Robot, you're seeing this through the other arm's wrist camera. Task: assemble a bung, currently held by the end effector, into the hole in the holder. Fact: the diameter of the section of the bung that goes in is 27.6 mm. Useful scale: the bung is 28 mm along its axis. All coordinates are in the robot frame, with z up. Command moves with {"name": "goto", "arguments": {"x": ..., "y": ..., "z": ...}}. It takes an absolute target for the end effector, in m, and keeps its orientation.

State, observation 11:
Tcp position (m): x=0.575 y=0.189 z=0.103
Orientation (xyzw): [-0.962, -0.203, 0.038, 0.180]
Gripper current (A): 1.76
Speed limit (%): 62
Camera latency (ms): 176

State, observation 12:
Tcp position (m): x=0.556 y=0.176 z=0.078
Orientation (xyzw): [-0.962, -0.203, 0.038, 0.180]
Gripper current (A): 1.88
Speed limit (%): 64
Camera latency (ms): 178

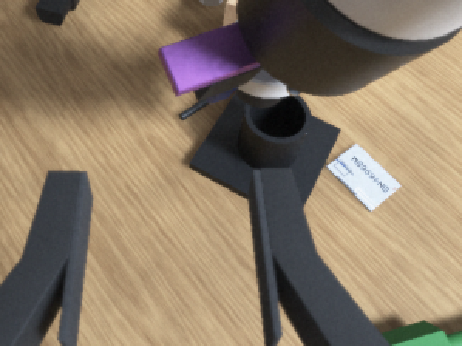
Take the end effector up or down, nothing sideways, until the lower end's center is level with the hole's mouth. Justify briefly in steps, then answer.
Now at x=0.556 y=0.176 z=0.078
Move by x=0.000 y=0.000 z=-0.026
x: 0.556 + 0.000 = 0.556
y: 0.176 + 0.000 = 0.176
z: 0.078 - 0.026 = 0.052
Final answer: {"name": "goto", "arguments": {"x": 0.556, "y": 0.176, "z": 0.052}}

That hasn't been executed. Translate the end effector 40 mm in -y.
{"name": "goto", "arguments": {"x": 0.556, "y": 0.136, "z": 0.078}}

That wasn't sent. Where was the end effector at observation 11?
x=0.575 y=0.189 z=0.103

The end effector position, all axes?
x=0.556 y=0.176 z=0.078
